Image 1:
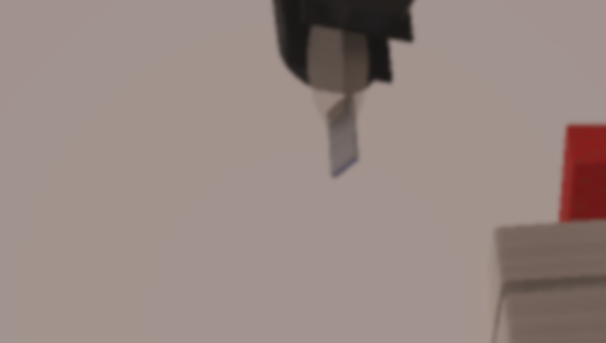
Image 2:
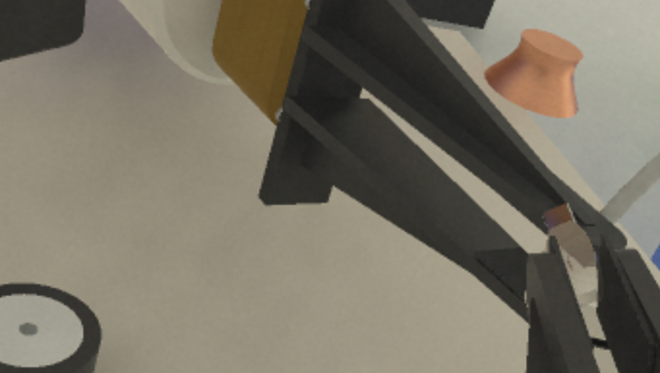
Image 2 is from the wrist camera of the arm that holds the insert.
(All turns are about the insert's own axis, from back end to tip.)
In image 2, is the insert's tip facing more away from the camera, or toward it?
away
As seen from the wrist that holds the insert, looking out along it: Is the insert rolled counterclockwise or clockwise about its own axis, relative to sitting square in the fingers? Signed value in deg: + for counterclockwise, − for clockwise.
22
